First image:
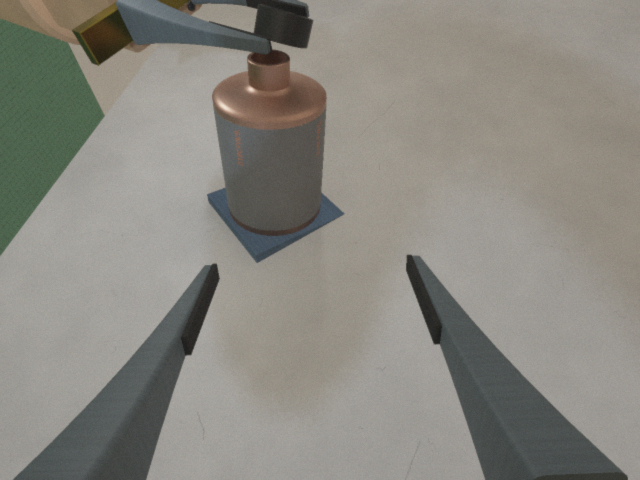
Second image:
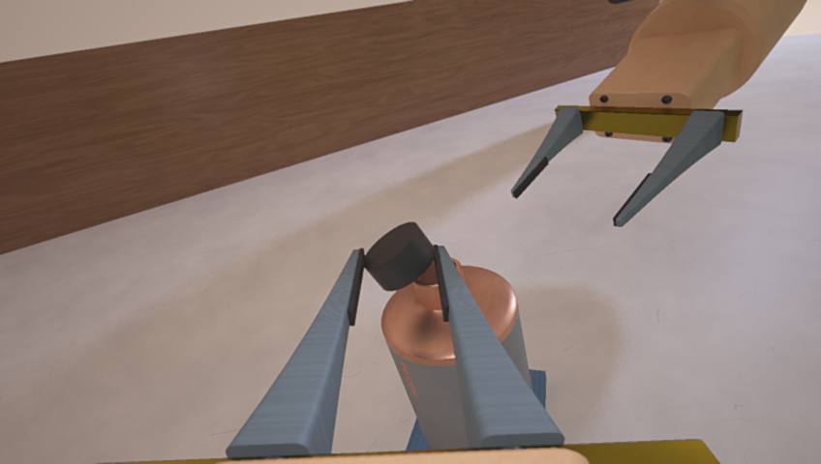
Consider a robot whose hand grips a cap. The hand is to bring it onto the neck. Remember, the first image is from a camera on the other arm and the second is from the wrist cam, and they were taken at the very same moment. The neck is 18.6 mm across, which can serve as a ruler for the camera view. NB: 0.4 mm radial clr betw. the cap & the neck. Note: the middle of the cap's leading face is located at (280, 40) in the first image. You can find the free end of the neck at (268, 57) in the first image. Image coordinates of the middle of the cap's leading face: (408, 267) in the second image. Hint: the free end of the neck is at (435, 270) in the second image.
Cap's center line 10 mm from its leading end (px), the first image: (285, 15)
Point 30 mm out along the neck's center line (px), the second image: (414, 195)
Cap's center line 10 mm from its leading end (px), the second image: (392, 247)
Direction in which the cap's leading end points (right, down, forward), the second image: [0.58, 0.75, 0.33]
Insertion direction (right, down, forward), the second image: [0.27, 0.86, 0.43]
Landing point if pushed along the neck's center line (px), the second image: (411, 276)
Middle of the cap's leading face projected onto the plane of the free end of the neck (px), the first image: (280, 50)

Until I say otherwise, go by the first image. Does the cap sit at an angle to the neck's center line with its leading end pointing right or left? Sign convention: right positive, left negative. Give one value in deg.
-13.5

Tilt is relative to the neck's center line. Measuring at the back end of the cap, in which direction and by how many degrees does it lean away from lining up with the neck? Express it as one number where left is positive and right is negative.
-13.5°

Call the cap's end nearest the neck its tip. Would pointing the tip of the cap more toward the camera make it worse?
Yes

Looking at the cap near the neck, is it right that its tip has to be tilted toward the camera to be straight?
No

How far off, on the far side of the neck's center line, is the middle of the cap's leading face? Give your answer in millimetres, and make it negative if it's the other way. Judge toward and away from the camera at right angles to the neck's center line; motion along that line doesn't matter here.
7.5

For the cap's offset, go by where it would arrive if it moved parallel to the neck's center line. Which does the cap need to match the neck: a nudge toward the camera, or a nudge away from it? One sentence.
It needs a nudge toward the camera.

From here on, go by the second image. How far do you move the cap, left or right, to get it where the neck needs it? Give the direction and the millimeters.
9.2 mm right

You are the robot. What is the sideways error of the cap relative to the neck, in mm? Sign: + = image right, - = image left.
-9.2 mm

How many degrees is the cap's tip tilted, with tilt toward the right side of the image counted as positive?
19.2°

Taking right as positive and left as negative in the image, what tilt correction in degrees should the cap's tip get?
-19.2°
